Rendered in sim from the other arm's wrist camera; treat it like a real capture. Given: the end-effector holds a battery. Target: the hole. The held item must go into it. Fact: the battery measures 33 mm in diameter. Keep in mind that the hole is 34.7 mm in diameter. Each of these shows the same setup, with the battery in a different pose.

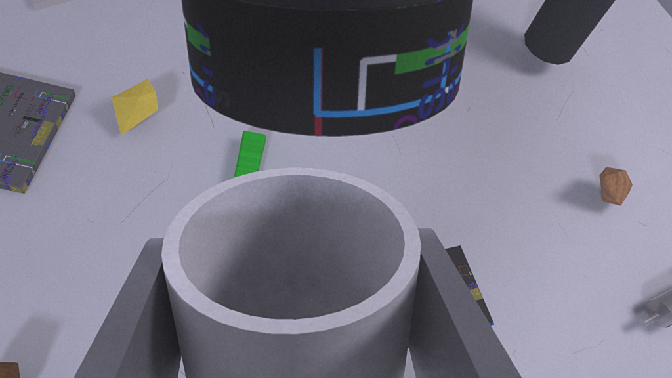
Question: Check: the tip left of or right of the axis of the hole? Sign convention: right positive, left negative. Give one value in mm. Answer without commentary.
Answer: 4.8
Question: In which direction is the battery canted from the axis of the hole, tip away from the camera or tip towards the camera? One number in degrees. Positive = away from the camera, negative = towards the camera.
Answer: -1
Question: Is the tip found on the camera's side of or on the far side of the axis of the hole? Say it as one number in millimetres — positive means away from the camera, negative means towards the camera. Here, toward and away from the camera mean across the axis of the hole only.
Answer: -2.1
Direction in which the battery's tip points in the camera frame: [-0.03, 0.83, 0.55]

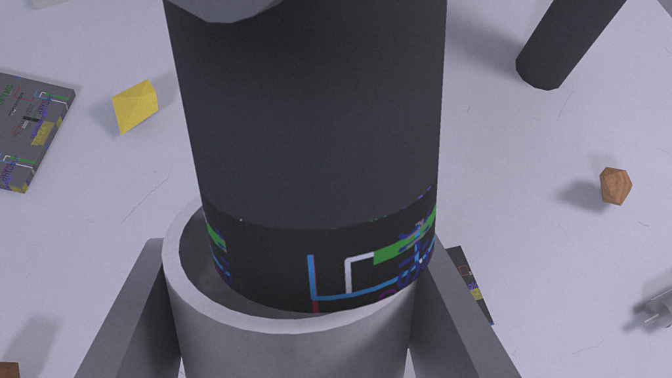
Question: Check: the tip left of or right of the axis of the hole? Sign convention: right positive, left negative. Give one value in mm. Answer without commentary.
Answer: 4.6
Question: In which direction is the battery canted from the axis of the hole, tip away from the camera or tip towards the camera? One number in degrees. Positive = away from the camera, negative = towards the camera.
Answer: -4
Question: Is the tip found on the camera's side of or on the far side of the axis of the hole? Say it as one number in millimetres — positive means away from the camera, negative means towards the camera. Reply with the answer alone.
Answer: -2.7
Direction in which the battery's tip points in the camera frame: [0.04, 0.86, 0.51]

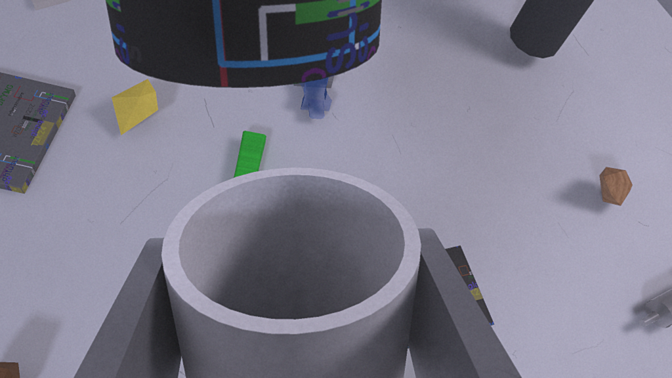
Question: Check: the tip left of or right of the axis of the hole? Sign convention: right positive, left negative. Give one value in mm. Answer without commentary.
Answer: -4.6
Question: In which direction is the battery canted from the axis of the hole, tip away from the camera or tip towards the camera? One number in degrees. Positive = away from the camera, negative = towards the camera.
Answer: -3
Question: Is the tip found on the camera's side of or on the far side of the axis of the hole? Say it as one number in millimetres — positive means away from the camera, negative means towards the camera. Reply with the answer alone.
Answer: 2.7
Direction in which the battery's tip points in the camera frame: [-0.02, 0.85, 0.52]

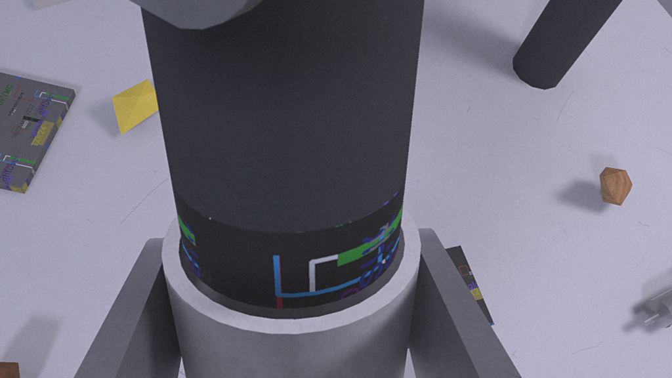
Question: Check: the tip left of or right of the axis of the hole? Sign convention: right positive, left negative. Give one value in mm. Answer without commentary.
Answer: -0.1
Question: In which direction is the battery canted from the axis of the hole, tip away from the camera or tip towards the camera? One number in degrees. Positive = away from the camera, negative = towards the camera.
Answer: 0
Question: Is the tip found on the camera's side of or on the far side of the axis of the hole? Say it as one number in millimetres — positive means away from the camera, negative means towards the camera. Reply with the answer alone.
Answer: -0.1
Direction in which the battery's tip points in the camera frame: [-0.02, 0.82, 0.57]

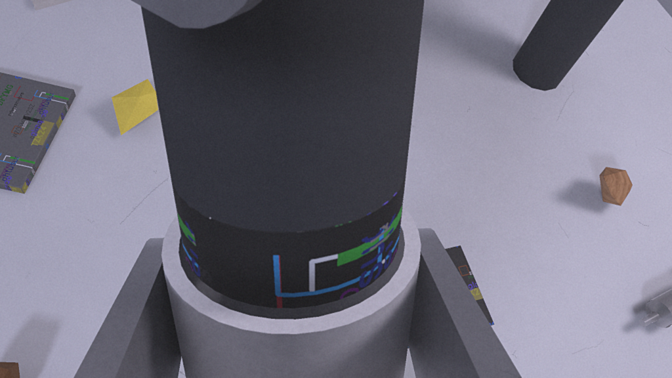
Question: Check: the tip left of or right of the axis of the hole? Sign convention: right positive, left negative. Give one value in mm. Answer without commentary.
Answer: -0.1
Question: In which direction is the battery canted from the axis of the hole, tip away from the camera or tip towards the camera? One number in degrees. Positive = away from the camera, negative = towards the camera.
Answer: 0
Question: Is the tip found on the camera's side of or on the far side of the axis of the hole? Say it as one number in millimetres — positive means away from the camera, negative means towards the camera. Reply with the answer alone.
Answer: 0.0
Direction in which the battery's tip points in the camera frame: [-0.02, 0.82, 0.57]

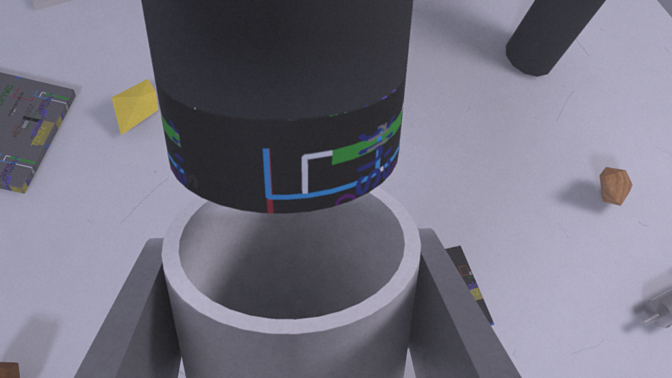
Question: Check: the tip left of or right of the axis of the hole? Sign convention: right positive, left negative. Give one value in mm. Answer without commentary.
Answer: -0.7
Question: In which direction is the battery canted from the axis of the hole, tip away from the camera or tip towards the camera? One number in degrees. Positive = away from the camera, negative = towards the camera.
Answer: 0
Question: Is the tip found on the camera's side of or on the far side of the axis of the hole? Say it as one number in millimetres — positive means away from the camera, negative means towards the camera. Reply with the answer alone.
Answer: 3.1
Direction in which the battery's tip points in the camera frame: [-0.02, 0.83, 0.56]

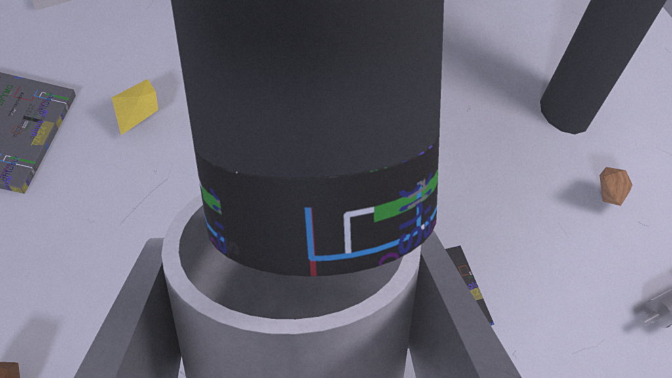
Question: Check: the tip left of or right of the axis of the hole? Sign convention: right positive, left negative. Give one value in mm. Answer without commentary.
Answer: 4.4
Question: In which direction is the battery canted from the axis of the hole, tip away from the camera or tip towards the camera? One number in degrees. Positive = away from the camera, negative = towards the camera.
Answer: -10
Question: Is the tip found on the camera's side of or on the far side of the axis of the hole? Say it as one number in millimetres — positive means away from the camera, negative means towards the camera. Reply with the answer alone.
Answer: -2.9
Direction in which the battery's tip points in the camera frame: [0.04, 0.91, 0.42]

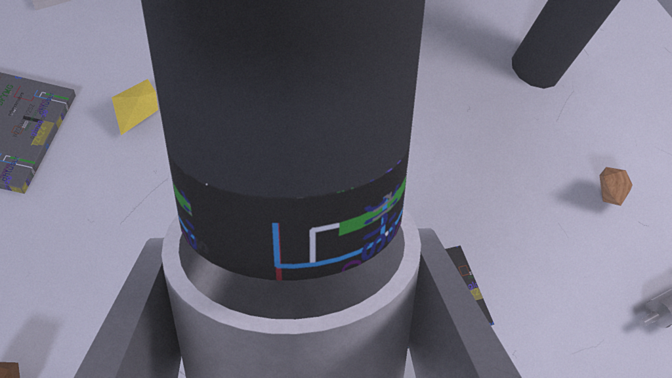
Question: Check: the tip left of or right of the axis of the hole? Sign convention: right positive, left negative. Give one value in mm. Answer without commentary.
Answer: 0.0
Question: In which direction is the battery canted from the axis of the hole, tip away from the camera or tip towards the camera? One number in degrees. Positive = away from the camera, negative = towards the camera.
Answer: 0
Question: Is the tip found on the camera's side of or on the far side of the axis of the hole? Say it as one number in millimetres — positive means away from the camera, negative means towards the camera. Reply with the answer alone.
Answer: 0.0
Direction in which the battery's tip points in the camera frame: [-0.02, 0.83, 0.56]
